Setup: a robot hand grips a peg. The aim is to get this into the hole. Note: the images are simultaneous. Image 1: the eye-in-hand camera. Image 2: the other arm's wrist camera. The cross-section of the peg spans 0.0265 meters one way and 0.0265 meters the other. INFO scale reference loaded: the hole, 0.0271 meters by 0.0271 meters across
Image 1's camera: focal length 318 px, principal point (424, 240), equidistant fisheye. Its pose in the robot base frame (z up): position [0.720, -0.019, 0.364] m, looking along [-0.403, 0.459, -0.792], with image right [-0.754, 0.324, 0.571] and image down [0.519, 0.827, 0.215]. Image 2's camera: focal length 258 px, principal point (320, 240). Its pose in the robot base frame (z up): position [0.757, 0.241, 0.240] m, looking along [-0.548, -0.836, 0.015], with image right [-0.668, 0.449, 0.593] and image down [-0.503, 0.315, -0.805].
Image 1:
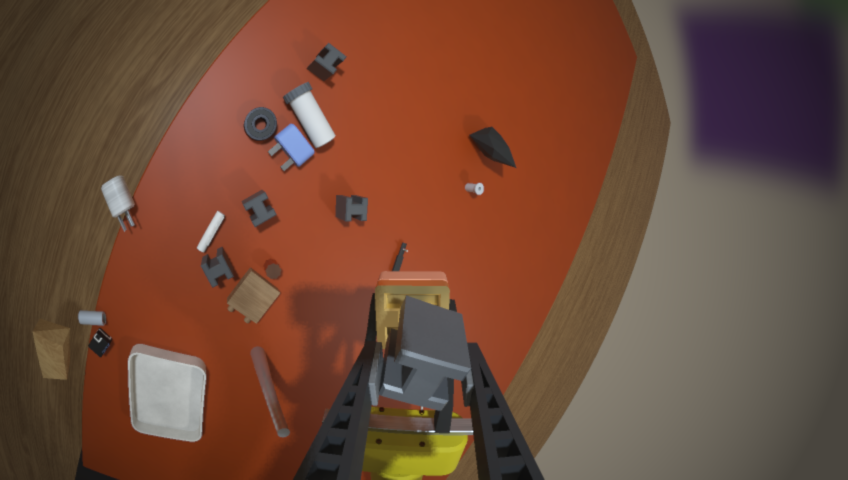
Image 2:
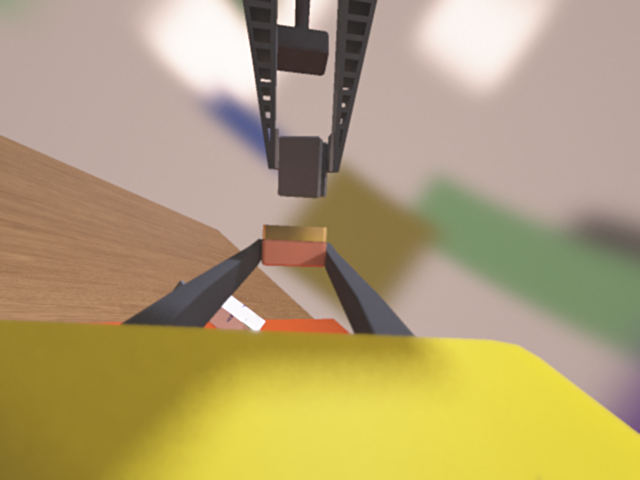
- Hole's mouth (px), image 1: (412, 319)
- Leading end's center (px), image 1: (423, 325)
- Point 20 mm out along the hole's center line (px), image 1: (411, 338)
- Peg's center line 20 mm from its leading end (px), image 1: (423, 354)
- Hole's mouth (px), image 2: (294, 226)
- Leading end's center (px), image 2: (303, 197)
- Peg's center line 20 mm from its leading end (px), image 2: (304, 166)
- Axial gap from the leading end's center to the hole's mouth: 20.2 mm
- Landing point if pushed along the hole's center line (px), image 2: (301, 226)
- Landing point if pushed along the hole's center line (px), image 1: (422, 307)
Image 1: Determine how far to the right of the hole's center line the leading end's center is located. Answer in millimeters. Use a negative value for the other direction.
5.4
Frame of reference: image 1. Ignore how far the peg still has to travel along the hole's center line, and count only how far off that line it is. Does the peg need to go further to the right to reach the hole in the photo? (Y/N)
N
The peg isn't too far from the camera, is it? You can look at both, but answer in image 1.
No, it isn't.
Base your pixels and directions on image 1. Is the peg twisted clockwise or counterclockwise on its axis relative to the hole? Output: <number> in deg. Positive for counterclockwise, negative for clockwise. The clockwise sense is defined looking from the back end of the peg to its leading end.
-21.1
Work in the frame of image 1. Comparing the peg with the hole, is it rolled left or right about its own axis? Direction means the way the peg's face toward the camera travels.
Right
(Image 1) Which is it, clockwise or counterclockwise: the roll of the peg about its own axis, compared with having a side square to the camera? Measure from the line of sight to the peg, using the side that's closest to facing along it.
Clockwise
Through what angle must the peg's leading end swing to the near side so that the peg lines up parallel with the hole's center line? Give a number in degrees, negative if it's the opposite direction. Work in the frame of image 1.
-8.8
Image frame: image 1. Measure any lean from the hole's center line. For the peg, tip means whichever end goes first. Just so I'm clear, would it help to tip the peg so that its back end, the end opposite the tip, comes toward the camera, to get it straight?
Yes
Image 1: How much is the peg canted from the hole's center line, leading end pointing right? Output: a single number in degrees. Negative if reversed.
1.4
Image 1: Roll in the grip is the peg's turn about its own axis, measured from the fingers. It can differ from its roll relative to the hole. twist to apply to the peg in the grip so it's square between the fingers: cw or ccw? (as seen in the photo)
ccw
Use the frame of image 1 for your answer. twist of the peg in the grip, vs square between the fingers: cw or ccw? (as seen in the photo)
cw
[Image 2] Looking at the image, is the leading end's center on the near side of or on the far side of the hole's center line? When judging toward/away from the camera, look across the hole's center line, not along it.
Far side
